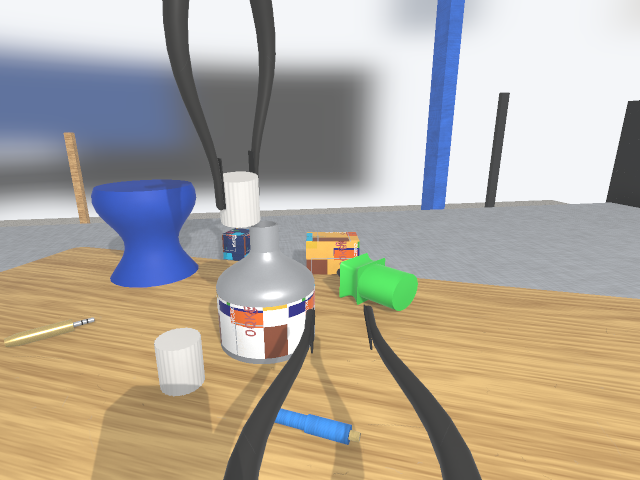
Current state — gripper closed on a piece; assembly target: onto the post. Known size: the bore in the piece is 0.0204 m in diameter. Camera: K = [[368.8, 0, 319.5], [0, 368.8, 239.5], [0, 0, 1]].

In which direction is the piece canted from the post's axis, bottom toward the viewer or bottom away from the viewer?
Away
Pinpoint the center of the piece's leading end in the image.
(240, 220)
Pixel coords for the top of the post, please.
(263, 223)
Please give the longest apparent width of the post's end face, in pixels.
29 px
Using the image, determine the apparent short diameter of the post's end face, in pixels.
7 px
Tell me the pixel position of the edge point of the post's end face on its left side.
(249, 224)
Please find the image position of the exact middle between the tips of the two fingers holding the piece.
(239, 203)
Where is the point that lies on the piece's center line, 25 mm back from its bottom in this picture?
(238, 183)
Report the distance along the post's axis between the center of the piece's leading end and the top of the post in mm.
3.5 mm
